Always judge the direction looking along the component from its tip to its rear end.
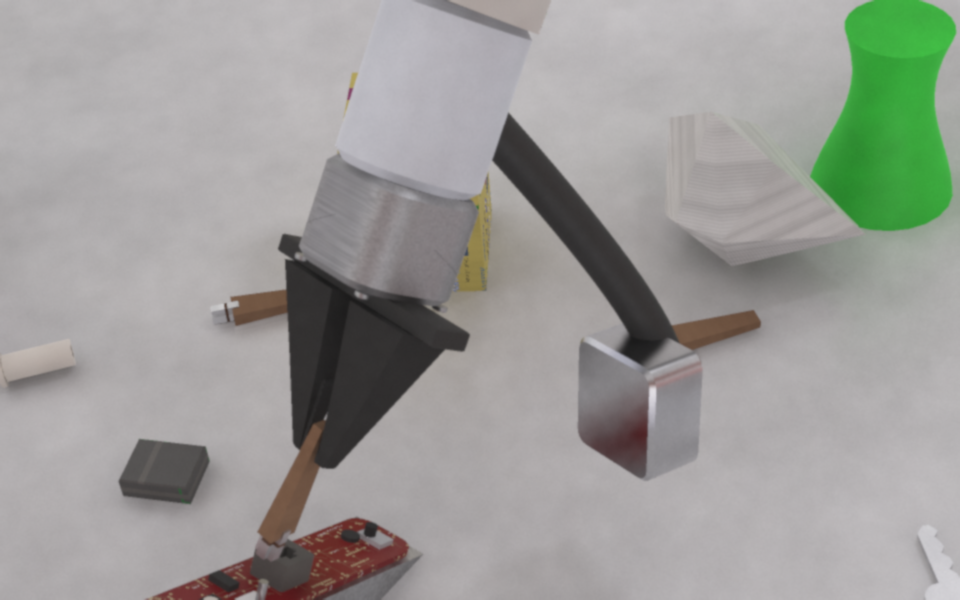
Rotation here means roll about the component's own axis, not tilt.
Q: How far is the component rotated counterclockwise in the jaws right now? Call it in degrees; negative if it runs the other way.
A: -22.3
